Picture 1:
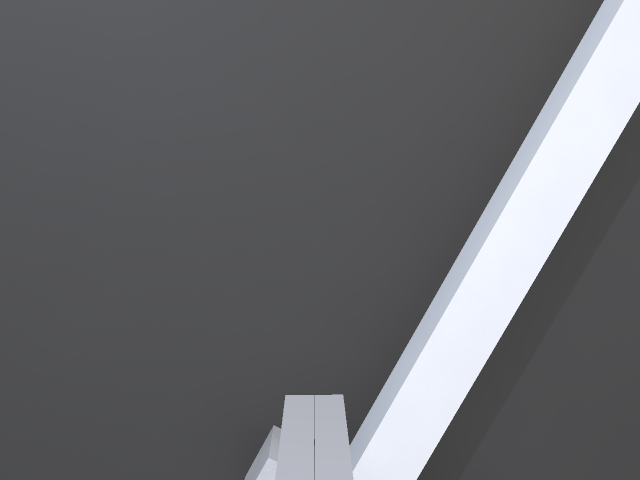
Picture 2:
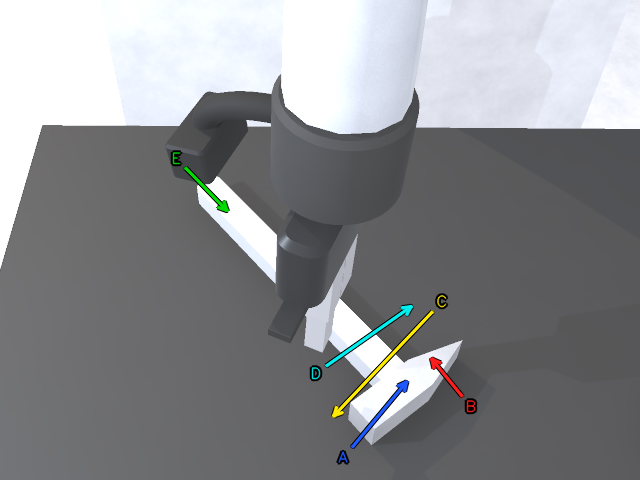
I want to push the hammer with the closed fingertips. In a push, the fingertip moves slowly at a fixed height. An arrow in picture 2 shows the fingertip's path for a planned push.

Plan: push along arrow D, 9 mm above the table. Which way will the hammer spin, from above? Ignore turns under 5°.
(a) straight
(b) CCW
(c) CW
c

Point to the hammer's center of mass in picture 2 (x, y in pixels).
(385, 374)
